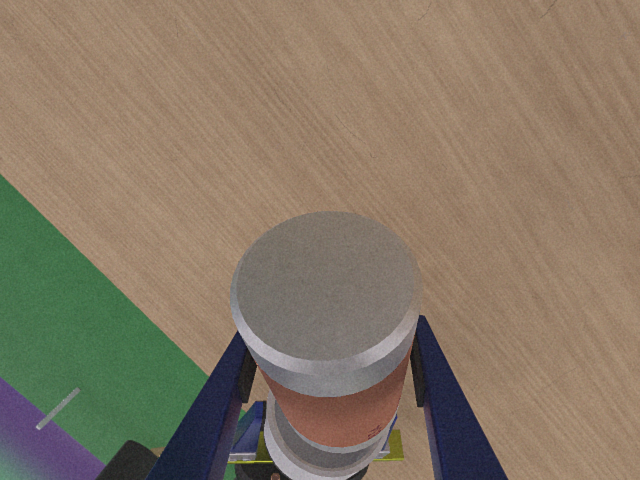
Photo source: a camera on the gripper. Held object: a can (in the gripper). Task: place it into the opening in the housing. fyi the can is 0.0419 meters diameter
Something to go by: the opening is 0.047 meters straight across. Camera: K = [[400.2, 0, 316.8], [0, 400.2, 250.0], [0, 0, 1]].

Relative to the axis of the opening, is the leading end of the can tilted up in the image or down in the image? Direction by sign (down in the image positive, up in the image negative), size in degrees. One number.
1
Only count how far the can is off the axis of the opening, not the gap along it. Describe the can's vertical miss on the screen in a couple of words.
Too far down
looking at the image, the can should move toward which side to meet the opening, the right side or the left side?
the right side
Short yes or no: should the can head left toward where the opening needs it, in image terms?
No
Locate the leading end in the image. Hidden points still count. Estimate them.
(340, 390)
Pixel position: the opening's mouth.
(329, 405)
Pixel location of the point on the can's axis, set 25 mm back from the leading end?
(336, 363)
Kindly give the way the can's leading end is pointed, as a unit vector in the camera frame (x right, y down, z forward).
[0.09, 0.61, 0.79]
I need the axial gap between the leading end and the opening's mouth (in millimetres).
31.6
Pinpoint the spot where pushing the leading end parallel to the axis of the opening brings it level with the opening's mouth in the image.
(325, 413)
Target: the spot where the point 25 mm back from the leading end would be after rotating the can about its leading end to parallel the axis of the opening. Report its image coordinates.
(355, 365)
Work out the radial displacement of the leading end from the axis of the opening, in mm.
3.8
